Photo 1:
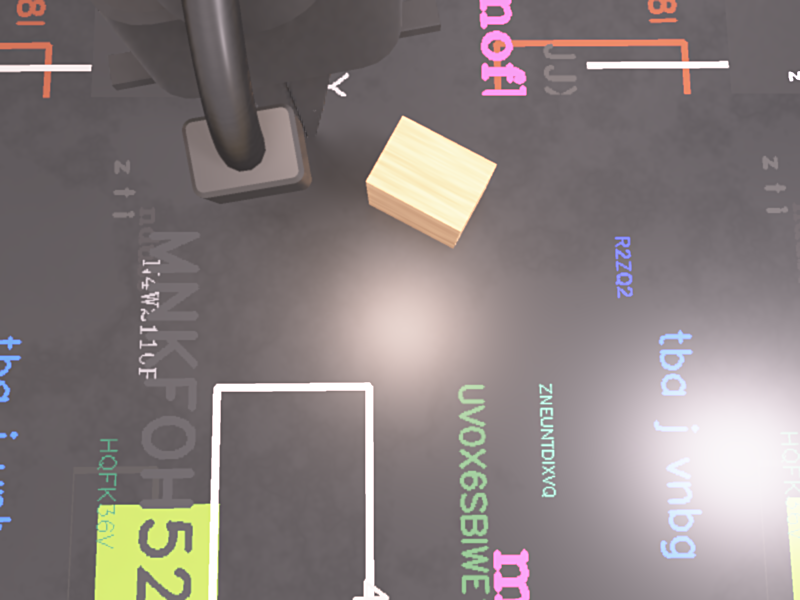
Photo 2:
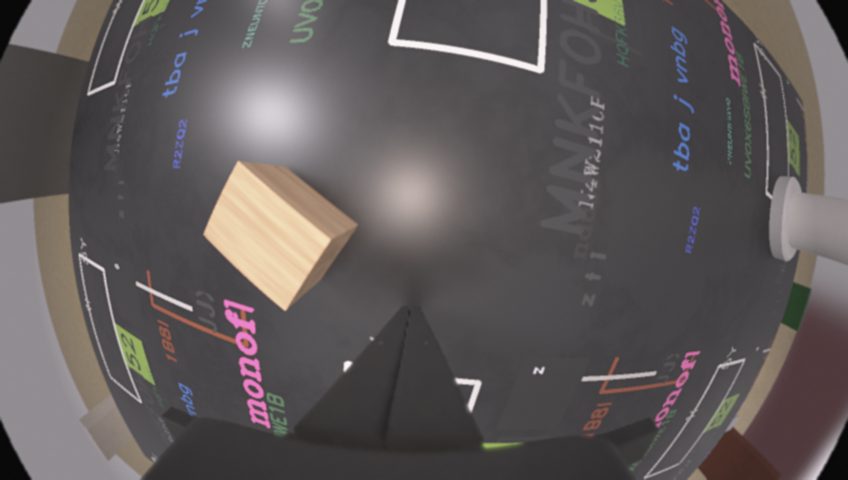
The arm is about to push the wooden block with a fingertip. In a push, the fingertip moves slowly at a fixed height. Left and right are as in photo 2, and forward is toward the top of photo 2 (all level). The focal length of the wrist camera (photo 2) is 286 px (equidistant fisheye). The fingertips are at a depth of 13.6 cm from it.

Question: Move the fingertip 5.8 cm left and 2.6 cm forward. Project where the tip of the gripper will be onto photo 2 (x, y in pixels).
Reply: (295, 262)

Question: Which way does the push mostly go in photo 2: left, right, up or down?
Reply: left

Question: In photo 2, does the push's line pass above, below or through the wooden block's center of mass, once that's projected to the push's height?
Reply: Below it

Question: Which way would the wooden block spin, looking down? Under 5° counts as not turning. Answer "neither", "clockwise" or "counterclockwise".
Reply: clockwise

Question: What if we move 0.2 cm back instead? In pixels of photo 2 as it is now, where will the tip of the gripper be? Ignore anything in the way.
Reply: (411, 320)

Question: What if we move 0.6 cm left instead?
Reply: (398, 315)
